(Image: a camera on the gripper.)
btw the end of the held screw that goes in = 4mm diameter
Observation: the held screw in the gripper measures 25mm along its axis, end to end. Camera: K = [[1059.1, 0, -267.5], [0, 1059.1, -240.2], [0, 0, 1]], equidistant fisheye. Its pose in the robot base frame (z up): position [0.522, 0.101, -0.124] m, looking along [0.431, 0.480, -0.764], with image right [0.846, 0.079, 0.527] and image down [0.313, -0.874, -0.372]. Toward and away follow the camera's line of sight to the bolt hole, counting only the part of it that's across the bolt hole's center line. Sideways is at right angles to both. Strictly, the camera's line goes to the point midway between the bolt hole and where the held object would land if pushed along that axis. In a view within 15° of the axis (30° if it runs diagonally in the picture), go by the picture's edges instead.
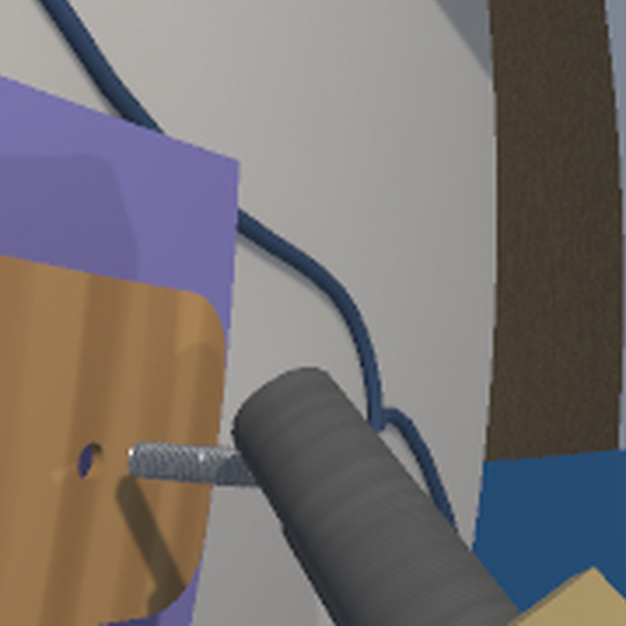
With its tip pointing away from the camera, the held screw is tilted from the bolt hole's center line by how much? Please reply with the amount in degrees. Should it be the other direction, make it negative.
3
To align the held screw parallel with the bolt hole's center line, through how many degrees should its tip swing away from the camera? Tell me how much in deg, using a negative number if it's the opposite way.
-3
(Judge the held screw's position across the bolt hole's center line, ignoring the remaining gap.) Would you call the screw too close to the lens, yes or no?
No
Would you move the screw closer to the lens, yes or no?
Yes
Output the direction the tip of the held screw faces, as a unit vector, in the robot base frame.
[0.05, 0.01, -1.00]
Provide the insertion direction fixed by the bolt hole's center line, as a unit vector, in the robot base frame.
[0.00, 0.00, -1.00]
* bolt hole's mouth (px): [91, 462]
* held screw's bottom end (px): [138, 459]
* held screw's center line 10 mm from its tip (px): [217, 465]
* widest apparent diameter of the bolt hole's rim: 39 px
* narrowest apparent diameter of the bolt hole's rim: 25 px
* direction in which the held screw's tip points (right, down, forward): [-0.48, 0.38, 0.79]
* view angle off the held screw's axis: 51 degrees
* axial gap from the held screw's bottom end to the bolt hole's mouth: 3.9 mm
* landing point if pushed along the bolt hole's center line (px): [109, 456]
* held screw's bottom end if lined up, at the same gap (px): [121, 465]
